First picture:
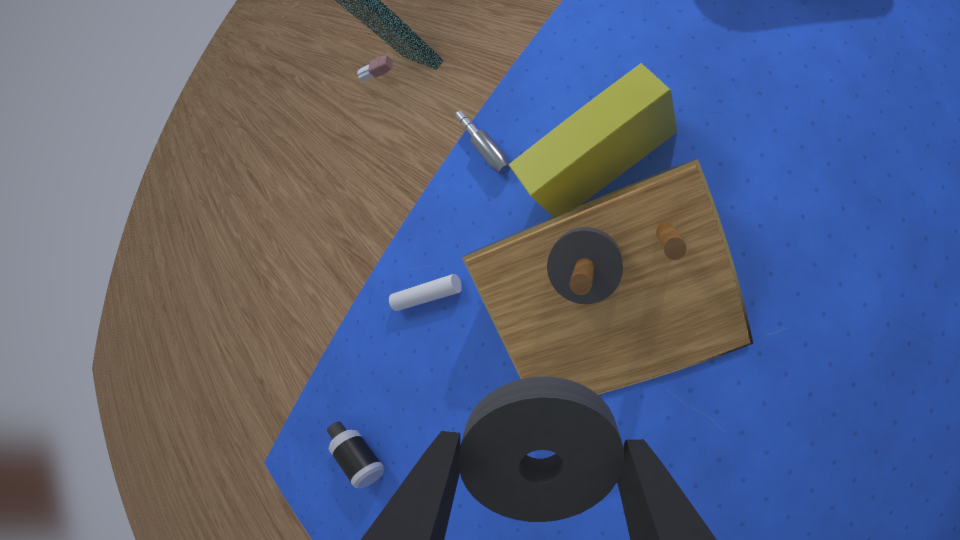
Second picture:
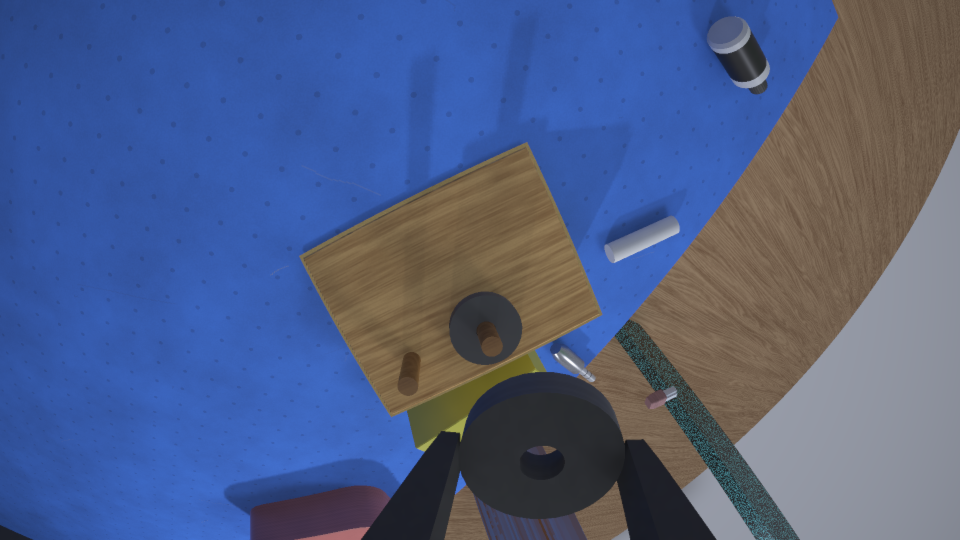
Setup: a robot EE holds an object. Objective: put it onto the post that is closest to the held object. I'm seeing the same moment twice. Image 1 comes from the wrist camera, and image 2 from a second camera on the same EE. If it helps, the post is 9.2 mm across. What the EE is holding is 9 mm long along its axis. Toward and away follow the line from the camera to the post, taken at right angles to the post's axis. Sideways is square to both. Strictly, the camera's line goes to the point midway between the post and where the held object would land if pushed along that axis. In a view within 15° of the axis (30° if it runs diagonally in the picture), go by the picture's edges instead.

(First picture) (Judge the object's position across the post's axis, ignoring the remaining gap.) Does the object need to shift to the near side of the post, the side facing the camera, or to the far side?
near
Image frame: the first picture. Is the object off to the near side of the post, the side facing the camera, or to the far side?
far
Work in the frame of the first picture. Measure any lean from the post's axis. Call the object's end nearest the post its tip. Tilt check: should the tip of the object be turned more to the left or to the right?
right
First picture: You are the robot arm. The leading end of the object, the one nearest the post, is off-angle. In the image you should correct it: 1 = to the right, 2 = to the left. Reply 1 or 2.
1
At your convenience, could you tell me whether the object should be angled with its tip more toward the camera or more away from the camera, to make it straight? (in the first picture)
Toward
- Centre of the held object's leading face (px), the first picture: [540, 442]
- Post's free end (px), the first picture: [580, 284]
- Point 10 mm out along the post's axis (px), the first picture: [578, 292]
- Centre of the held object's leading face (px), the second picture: [541, 438]
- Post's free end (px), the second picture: [492, 346]
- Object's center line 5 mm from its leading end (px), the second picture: [541, 452]
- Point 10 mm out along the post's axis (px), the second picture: [495, 354]
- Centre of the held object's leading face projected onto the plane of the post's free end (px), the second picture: [492, 328]
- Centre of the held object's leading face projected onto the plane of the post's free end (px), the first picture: [578, 303]
